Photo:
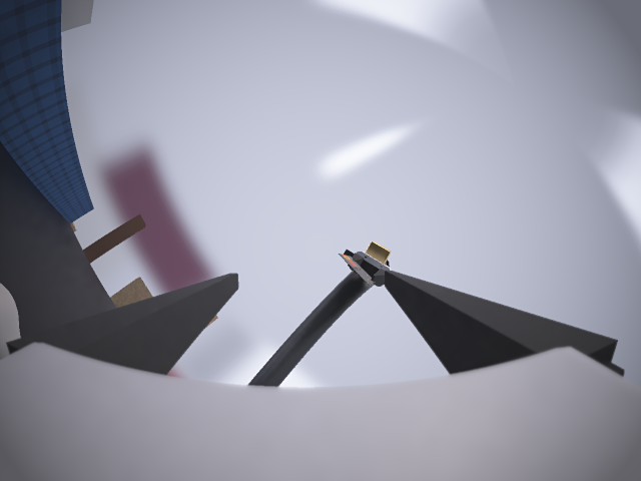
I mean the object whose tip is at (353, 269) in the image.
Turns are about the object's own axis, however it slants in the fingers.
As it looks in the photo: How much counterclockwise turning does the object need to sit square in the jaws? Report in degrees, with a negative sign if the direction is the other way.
13.9
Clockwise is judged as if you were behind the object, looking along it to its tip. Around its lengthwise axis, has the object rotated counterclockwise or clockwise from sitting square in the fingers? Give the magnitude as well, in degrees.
13.9° counterclockwise
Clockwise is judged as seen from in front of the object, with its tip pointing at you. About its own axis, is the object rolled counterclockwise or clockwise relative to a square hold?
clockwise
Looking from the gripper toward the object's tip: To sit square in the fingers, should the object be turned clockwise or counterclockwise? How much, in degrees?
13.9° clockwise
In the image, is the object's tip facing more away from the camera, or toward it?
toward
